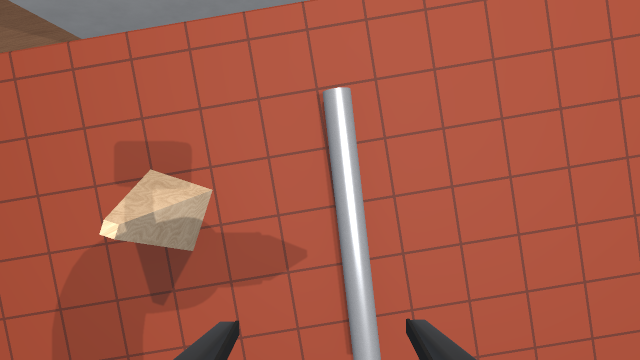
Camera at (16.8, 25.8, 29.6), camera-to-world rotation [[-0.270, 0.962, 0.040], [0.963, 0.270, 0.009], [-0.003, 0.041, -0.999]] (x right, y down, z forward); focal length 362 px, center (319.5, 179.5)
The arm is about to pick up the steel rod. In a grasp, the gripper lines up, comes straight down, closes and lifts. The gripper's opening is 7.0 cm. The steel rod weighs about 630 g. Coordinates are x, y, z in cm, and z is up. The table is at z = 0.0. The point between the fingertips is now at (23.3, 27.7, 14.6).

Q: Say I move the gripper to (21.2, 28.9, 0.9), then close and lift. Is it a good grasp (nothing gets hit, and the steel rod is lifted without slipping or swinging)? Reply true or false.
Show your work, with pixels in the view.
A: Open fingertips: (299, 228) and (387, 227)
Their height above the table: 0.9 cm
Way in: clear.
The fingers overlap it by 1.3 cm from their tips.
Width at the pads: 2.1 cm
Once gripped, the pads press on it about 5° from head-on.
Weight: about 630 g
Center of mass: (352, 226), 0.2 cm horizontally from the middle of where it's gripped
The pads can hold that.
Answer: true

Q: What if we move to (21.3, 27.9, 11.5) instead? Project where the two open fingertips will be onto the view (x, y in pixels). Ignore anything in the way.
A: (266, 263) and (405, 261)

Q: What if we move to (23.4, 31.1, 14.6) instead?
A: (316, 351) and (482, 349)

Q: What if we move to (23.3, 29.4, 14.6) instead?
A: (279, 338) and (445, 336)

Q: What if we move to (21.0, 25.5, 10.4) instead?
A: (229, 239) and (360, 237)

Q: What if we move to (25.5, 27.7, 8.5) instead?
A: (252, 316) and (371, 314)

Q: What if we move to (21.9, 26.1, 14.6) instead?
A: (211, 285) and (378, 284)

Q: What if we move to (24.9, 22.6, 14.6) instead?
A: (113, 330) and (279, 329)

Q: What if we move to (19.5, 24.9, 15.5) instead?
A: (191, 225) and (371, 223)
